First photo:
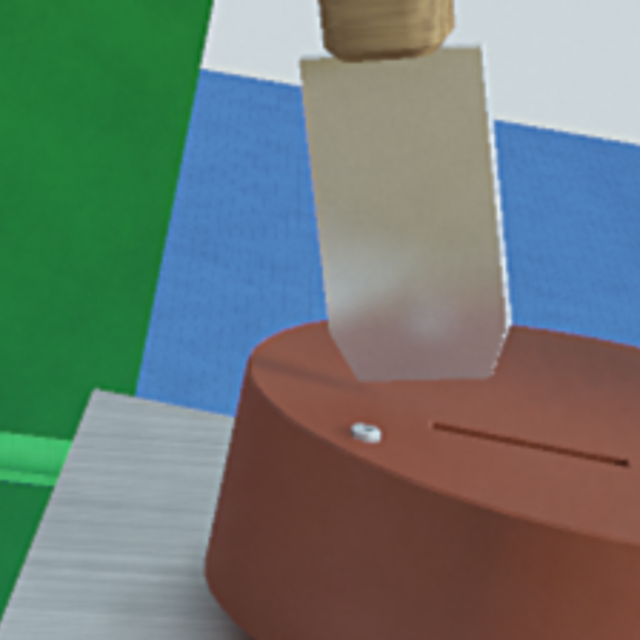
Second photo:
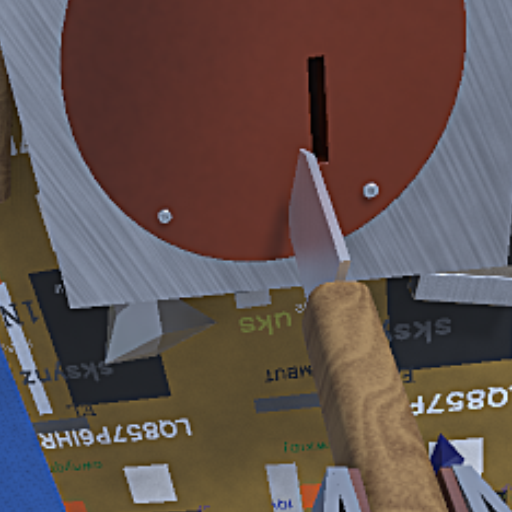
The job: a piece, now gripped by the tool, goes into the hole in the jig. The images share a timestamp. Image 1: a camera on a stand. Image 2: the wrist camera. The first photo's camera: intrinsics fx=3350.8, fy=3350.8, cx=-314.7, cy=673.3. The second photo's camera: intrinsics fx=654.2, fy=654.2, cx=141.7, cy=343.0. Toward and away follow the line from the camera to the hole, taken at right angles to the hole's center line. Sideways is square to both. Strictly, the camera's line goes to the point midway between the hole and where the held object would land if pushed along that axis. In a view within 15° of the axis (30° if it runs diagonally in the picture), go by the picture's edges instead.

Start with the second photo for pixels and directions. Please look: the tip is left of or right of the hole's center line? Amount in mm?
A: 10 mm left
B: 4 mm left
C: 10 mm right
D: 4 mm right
A
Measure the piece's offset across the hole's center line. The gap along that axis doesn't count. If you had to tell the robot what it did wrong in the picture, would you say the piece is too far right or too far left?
I'd say it's too far left.
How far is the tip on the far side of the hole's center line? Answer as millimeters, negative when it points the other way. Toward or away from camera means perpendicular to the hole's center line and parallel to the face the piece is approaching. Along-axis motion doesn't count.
15
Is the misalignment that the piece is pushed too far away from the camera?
Yes
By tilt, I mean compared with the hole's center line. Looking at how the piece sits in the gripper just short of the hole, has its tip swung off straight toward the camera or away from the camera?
Its tip has swung 19° toward the camera.
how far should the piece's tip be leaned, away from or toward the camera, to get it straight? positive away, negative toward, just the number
+19°
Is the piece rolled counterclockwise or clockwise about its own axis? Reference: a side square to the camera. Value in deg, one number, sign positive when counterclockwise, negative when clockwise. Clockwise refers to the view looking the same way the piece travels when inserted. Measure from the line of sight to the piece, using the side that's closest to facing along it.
-23
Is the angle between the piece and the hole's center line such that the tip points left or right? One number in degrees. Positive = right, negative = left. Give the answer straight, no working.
-2
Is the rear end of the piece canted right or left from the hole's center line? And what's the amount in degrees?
right, 2°
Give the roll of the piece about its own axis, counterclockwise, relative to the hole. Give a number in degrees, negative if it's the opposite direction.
-11
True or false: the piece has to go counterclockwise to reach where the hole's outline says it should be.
True.
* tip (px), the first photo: (424, 378)
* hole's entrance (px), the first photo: (529, 443)
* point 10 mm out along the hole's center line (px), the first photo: (545, 378)
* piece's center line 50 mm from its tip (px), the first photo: (390, 49)
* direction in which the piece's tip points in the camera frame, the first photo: [0.19, 0.90, 0.40]
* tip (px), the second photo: (296, 179)
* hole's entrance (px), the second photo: (318, 112)
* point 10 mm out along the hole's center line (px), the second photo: (321, 121)
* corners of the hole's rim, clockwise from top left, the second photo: (307, 58), (324, 56), (328, 162), (312, 164)
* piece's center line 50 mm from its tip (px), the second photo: (333, 304)
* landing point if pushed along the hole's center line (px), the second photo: (295, 174)
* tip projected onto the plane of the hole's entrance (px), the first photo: (417, 407)
